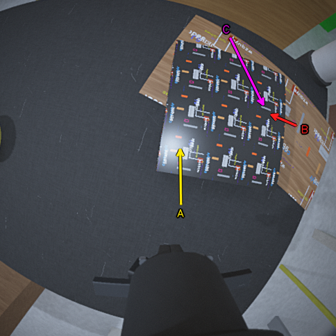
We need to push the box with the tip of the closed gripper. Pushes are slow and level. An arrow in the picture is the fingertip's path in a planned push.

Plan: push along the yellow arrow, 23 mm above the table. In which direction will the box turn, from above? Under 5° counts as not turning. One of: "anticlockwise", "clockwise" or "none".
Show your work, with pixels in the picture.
The push goes from (180, 204) to (180, 149).
In the picture, it goes mostly up.
The center of mass is at (225, 116).
The push's line passes left of the center of mass.
Pushing up, left of the center of mass, turns it clockwise.
Answer: clockwise
